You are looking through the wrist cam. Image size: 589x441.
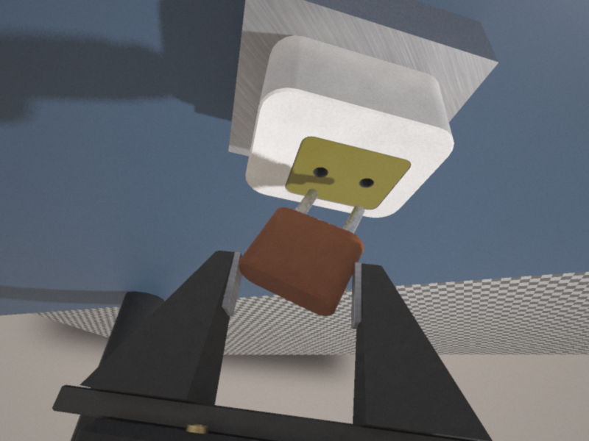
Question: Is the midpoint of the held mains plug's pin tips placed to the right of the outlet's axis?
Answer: no
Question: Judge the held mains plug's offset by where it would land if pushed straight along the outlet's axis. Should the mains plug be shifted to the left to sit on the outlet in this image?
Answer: No
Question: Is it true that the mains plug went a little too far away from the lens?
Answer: Yes
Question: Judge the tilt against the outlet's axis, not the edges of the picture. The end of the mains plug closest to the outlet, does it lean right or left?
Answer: It leans right.
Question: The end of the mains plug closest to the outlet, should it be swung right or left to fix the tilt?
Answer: It should be swung left.
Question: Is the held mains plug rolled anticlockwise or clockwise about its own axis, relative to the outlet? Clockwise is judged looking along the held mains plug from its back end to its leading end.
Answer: anticlockwise
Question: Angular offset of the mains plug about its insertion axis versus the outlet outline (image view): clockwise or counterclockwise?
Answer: counterclockwise
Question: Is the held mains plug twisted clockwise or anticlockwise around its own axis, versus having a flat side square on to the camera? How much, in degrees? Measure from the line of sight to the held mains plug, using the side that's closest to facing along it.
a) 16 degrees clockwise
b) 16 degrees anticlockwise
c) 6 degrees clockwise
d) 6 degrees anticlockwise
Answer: b
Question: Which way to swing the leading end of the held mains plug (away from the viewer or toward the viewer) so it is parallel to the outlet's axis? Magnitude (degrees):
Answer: toward, 8 degrees
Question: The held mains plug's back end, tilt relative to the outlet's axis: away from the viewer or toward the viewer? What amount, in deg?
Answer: toward, 8 degrees
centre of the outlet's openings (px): (343, 177)
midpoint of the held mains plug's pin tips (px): (336, 200)
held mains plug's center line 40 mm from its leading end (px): (286, 283)
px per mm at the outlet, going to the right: 2.6
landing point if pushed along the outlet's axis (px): (336, 182)
